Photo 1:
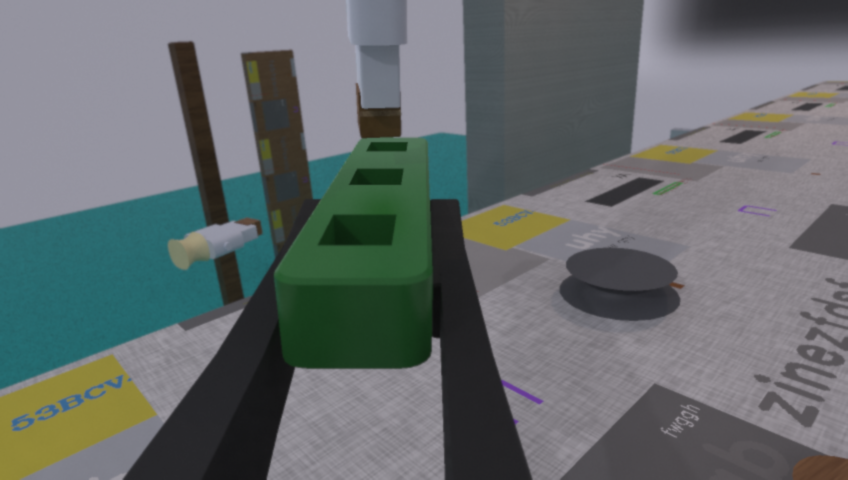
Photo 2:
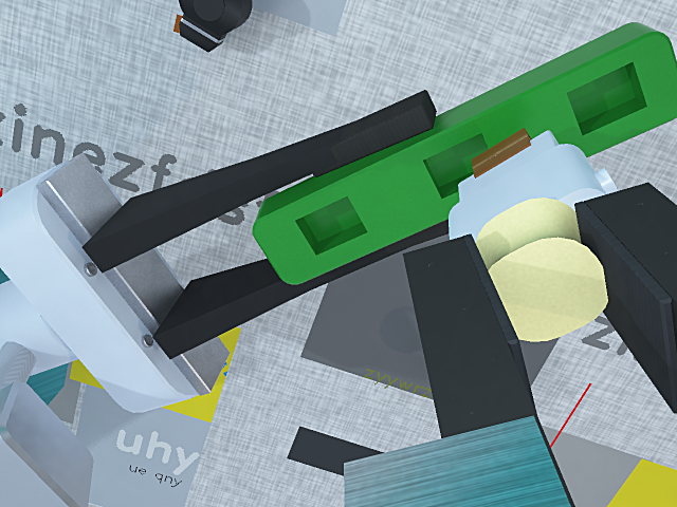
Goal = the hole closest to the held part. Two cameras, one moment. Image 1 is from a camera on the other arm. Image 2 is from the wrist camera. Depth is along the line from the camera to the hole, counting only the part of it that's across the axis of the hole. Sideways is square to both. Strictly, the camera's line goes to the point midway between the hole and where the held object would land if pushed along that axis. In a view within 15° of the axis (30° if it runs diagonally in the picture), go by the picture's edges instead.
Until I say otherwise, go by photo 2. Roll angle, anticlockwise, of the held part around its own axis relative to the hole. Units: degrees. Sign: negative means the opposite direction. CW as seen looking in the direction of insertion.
9
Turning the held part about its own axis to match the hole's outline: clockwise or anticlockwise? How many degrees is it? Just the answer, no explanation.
Clockwise, 9 degrees
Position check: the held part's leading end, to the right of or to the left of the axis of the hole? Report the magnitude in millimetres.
Right, 12.3 mm
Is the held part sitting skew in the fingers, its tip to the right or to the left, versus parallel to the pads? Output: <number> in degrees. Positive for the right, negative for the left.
8
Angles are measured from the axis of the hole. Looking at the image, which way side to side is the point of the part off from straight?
Right
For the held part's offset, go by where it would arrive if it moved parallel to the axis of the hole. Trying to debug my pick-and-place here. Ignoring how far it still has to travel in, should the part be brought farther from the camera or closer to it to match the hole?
Farther
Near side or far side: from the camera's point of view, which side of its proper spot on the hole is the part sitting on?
Near side
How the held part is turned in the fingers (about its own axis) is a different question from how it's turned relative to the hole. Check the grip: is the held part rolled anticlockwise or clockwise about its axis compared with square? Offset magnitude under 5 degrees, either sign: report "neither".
Anticlockwise
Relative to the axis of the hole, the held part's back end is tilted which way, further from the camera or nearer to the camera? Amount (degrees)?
0 degrees
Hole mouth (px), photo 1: [377, 176]
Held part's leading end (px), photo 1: [378, 131]
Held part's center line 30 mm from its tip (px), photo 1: [374, 16]
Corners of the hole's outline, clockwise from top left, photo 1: [357, 168], [403, 168], [401, 184], [348, 184]
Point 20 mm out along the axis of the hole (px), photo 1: [375, 99]
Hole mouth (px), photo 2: [461, 166]
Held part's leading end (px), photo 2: [508, 158]
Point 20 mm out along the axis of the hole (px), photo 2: [470, 194]
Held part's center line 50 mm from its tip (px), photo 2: [533, 253]
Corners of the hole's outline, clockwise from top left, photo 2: [422, 160], [481, 132], [499, 173], [441, 199]
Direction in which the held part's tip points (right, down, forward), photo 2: [0.12, -0.50, 0.86]
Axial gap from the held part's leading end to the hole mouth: 10.0 mm
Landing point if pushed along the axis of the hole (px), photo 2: [501, 146]
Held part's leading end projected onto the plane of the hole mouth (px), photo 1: [379, 165]
